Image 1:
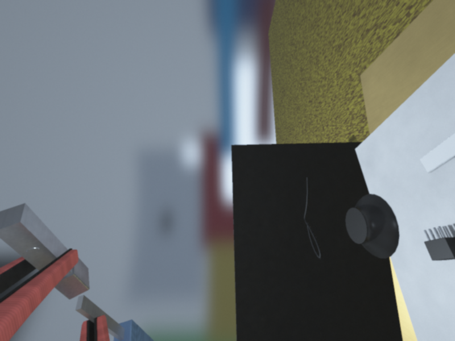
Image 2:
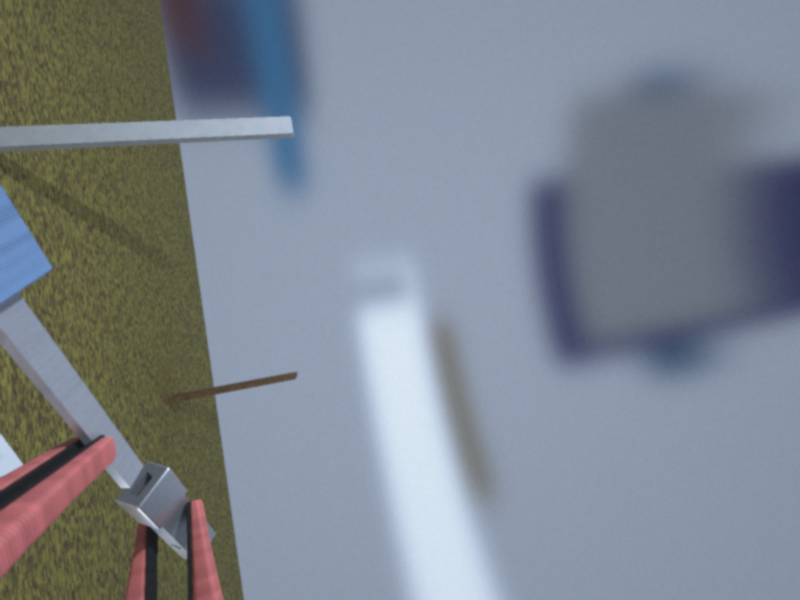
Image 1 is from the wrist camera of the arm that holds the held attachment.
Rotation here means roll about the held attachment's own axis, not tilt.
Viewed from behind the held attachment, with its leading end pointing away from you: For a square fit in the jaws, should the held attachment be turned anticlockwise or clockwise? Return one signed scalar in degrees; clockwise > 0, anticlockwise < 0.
31
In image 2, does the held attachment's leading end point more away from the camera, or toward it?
toward
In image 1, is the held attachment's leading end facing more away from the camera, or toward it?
away
